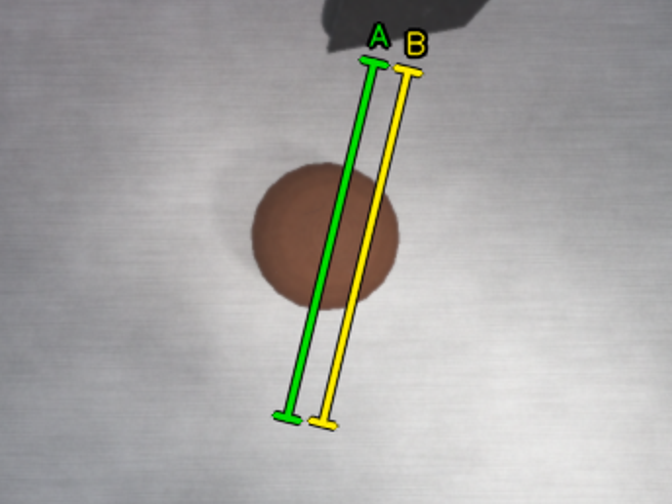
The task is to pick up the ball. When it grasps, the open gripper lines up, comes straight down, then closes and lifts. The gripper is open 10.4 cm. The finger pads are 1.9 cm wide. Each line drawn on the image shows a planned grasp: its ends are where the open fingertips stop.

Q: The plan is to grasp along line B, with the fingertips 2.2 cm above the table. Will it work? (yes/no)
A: yes
